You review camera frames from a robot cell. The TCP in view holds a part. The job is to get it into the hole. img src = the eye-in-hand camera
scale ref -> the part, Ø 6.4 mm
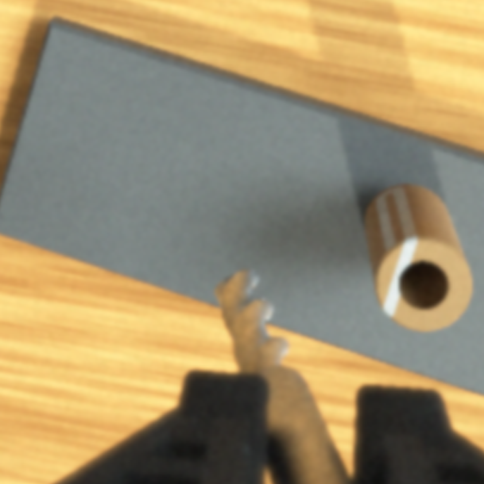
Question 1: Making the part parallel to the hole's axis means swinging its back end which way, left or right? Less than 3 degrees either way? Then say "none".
left
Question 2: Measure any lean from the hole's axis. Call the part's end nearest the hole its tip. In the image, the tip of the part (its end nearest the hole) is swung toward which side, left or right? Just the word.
left
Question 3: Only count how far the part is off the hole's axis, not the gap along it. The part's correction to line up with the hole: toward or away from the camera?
Away
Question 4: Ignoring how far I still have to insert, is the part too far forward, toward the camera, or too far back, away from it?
It's too far forward.
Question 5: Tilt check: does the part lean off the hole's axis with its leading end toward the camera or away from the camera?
away
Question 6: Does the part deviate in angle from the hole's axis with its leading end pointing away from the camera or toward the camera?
away
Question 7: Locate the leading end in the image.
(236, 284)
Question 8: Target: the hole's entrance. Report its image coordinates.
(423, 285)
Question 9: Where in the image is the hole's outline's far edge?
(425, 310)
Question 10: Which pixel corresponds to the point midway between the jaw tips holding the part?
(309, 446)
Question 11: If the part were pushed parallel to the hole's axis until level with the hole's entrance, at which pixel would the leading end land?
(239, 261)
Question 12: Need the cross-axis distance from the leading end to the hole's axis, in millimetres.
26 mm
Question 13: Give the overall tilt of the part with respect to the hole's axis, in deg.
11 degrees
